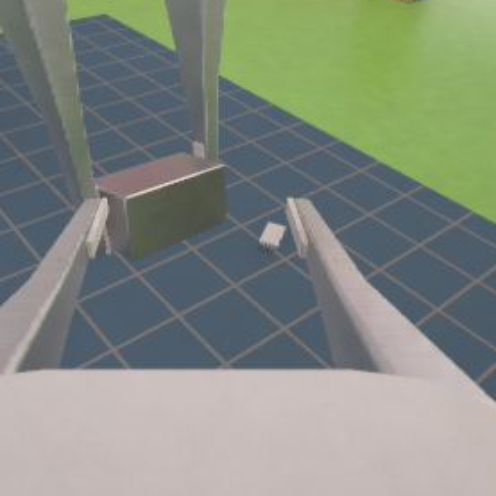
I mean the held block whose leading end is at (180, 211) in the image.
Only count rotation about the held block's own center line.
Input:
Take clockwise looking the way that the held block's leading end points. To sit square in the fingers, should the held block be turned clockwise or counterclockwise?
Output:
Clockwise
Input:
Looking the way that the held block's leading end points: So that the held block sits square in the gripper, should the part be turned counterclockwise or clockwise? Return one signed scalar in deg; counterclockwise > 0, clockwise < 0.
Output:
-4
